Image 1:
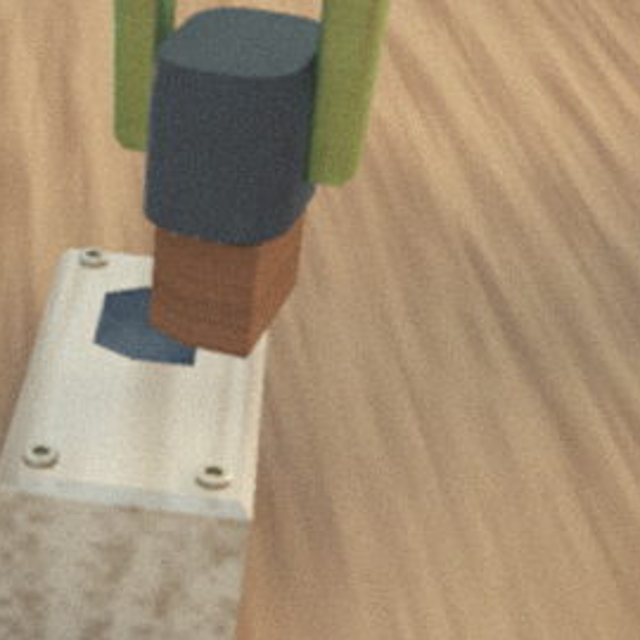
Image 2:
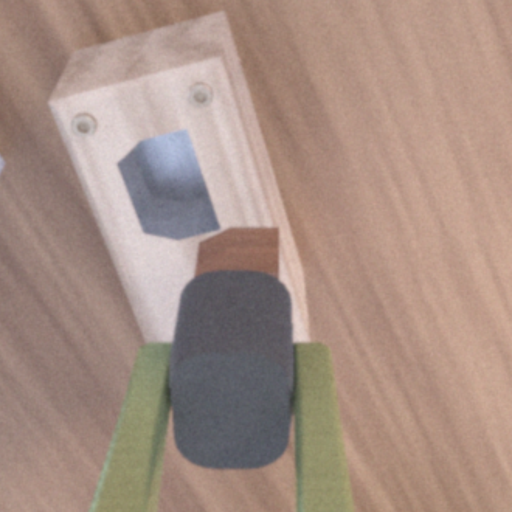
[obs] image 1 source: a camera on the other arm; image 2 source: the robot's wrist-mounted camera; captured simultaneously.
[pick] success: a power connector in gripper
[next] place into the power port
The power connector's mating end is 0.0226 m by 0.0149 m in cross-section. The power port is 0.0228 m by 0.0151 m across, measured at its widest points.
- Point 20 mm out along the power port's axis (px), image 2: [158, 242]
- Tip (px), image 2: [239, 277]
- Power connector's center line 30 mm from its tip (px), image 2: [232, 381]
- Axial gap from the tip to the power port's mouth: 11.8 mm
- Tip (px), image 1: [220, 311]
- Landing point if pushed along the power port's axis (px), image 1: [210, 385]
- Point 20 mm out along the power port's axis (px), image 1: [161, 198]
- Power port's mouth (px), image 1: [149, 322]
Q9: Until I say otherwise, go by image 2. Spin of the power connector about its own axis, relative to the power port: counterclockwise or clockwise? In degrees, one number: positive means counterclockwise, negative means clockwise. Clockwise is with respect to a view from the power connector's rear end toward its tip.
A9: -14.9
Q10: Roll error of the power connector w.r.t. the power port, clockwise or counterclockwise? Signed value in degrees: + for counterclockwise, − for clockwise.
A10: -14.9
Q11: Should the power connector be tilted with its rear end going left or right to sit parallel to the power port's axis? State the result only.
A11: Right
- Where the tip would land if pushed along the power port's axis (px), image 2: [240, 245]
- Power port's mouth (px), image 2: [167, 189]
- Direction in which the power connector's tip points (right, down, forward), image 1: [0.00, 0.79, 0.61]
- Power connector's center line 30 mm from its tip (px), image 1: [239, 99]
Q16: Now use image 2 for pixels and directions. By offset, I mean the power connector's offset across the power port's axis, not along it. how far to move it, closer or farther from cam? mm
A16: closer, 11.3 mm
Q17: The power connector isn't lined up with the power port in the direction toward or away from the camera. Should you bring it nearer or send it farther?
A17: Nearer
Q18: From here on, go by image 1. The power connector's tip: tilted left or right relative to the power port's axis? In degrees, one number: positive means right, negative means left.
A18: 1.9
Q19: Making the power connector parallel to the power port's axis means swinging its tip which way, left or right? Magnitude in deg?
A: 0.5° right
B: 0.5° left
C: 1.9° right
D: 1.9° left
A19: D
